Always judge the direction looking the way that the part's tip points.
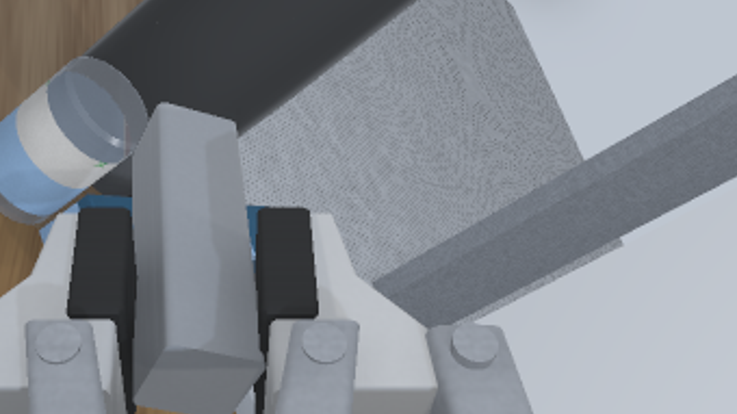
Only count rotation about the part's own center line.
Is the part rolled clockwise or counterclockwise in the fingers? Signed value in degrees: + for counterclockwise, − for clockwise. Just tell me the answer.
-22
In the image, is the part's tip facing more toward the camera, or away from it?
away
